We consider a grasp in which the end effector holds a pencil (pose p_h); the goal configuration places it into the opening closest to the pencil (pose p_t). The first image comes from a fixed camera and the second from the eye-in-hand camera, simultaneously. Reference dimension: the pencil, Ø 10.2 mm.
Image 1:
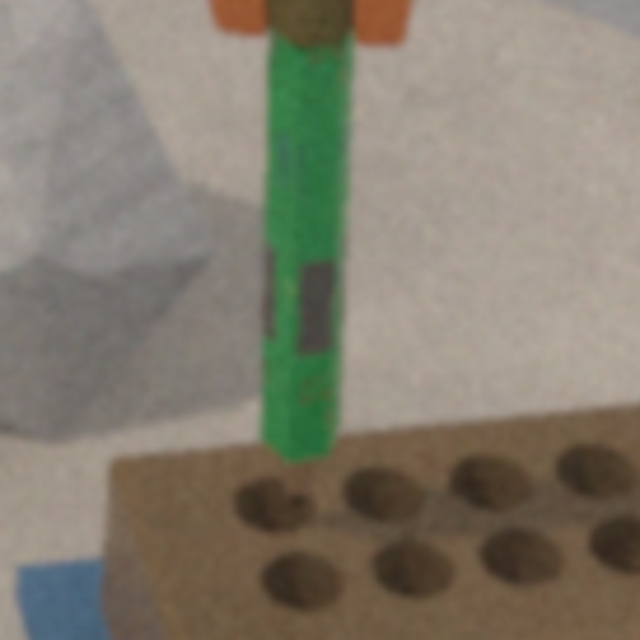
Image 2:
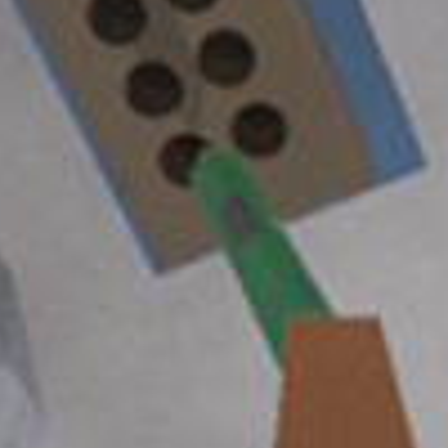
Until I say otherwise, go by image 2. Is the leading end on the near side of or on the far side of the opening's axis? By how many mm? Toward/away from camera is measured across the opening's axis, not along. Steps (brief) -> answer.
Image 2: leading end at [204, 149], opening at [187, 160]
Image 1: leading end at [298, 504], opening at [274, 505]
Let g be the gap along the axis, d the offset away from image 2's camera, and s the offset to the right in image 2
s ≈ 2.5 mm
In image 2 it looks -2.7 mm out along the axis: 0.31 g + 0.95 d - 0.02 s = -2.7
In image 1 it looks 0.4 mm out along the axis: 0.75 g + 0.24 d - 0.61 s = 0.4
Solving: g = 3.9 mm, d = -4.0 mm
Final answer: near side, 4.0 mm
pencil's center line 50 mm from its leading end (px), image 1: [305, 251]
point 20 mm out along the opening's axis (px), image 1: [285, 382]
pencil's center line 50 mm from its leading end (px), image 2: [261, 257]
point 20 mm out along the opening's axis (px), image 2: [177, 197]
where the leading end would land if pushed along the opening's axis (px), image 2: [206, 143]
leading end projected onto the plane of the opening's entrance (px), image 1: [296, 527]
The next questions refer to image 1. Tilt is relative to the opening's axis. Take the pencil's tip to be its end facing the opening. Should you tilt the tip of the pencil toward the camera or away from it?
toward
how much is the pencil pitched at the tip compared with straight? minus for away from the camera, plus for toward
-13°
